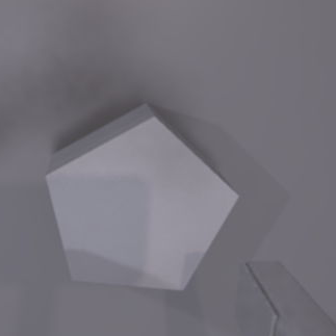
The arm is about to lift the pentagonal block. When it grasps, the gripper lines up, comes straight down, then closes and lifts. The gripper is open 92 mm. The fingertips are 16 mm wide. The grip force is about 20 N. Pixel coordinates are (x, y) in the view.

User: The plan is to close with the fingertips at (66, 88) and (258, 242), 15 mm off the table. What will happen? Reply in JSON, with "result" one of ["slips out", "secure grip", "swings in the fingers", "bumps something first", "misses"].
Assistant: {"result": "secure grip"}
